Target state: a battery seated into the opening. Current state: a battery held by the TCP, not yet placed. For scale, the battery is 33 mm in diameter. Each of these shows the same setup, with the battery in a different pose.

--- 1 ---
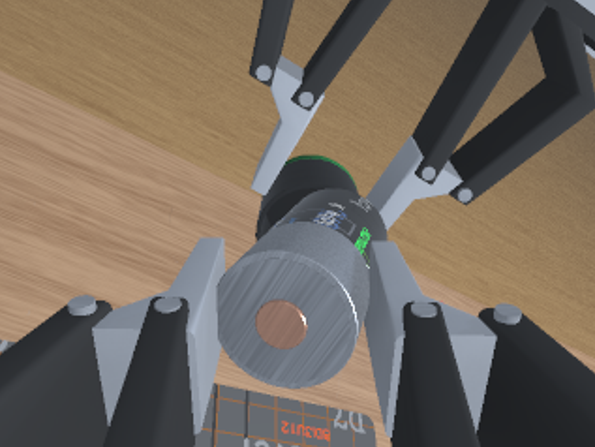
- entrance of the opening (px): (311, 237)

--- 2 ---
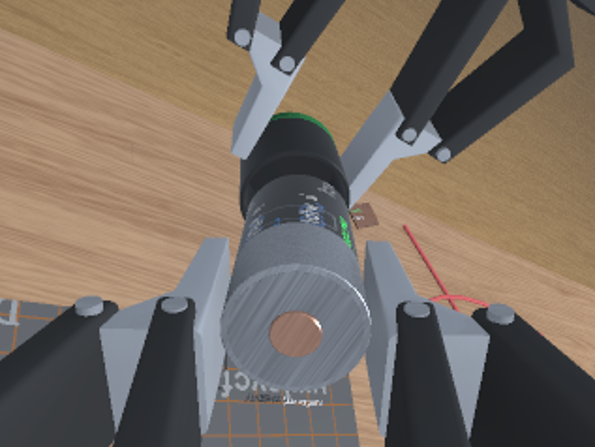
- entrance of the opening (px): (295, 202)

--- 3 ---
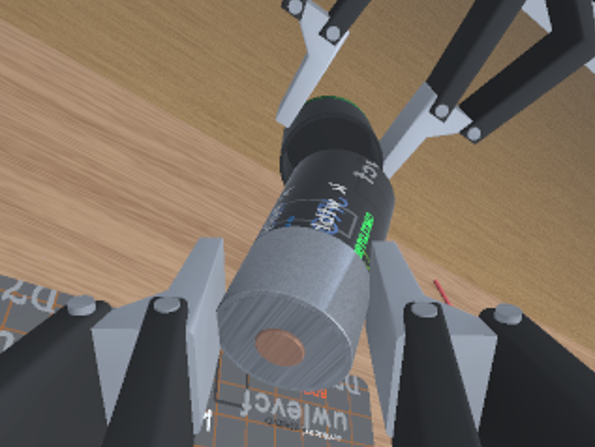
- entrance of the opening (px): (331, 165)

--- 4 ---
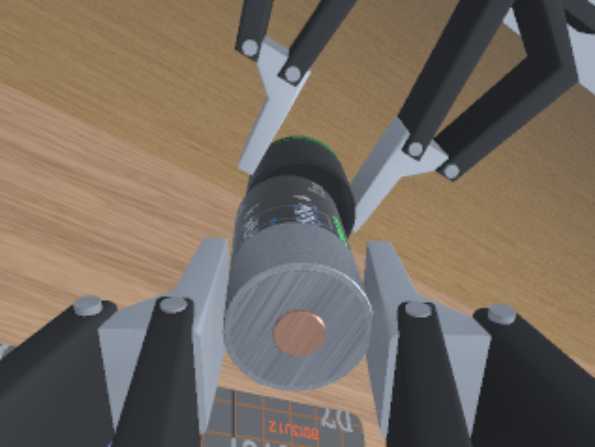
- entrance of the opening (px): (300, 214)

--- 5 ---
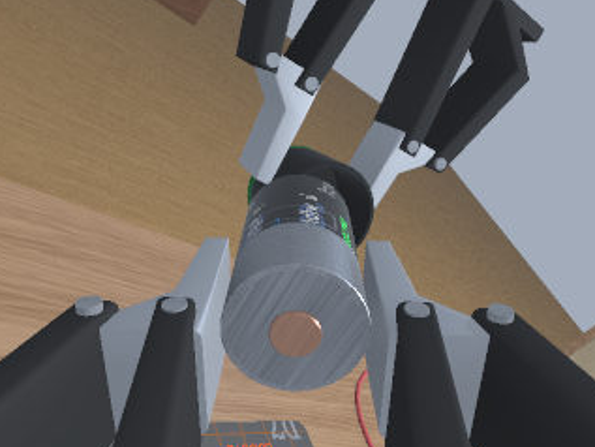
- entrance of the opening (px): (327, 216)

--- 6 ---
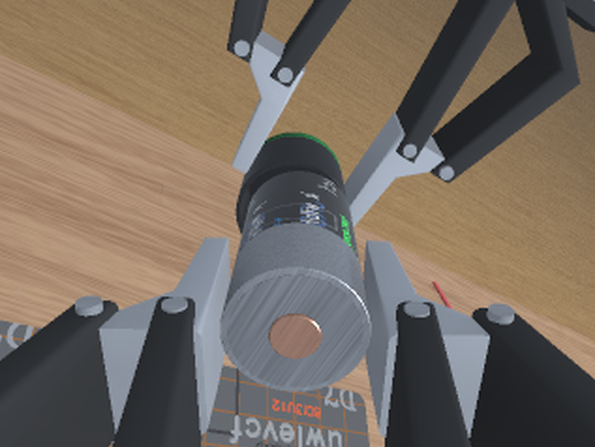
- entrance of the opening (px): (292, 215)

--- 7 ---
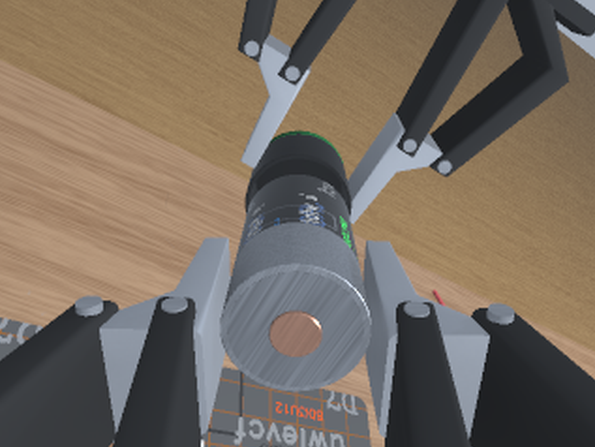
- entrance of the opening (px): (298, 206)

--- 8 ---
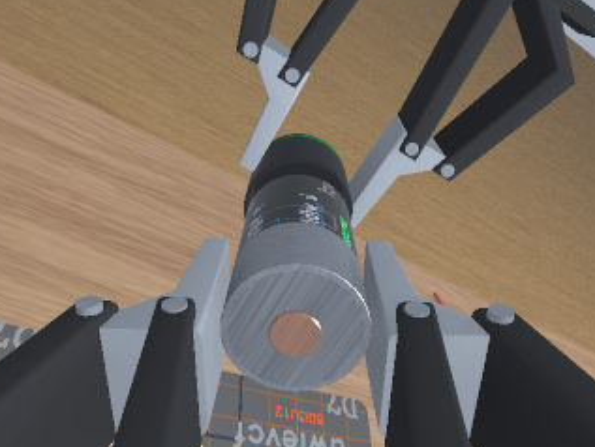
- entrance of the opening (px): (298, 211)
